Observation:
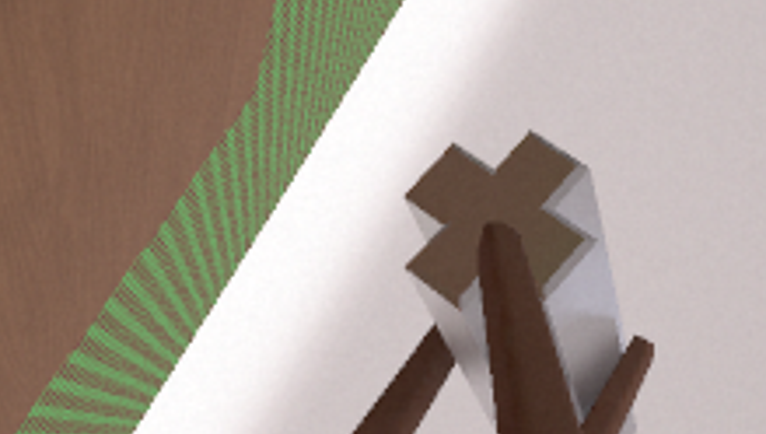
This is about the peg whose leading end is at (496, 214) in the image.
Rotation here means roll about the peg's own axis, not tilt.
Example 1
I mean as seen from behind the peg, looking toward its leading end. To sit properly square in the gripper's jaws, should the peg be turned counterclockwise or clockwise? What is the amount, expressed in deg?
Clockwise, 5°
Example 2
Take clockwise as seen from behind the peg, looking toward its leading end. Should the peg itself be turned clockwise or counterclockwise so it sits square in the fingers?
Clockwise
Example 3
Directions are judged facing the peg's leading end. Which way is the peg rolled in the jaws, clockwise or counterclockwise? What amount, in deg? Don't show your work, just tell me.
Clockwise, 5°
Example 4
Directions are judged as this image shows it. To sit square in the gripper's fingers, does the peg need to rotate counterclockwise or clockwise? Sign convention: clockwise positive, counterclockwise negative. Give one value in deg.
-5
